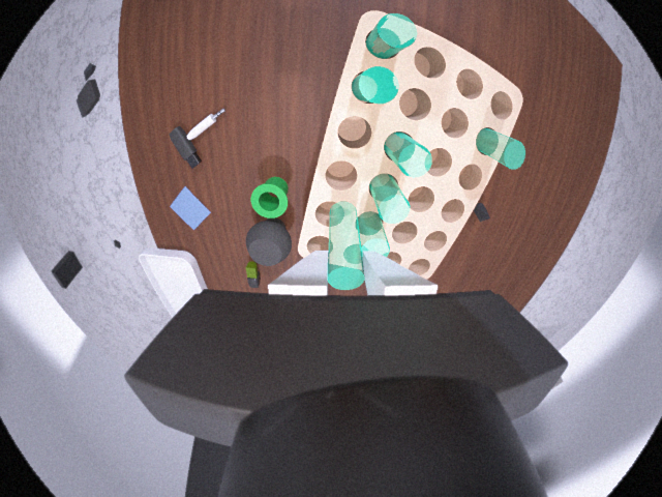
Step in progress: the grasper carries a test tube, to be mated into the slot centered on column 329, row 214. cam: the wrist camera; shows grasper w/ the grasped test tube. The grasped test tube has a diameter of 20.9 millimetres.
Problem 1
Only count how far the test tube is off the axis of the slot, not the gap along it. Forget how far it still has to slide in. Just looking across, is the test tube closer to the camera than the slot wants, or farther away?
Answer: closer
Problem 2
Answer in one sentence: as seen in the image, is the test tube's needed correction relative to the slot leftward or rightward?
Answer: Its needed correction is leftward.
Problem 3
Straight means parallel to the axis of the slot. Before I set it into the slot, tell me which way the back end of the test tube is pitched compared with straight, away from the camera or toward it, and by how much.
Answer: Away from the camera by 6°
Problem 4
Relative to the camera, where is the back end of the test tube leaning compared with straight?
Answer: Away from the camera
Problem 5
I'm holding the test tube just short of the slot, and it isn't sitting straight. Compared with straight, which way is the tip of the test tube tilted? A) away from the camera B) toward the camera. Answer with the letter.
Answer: B
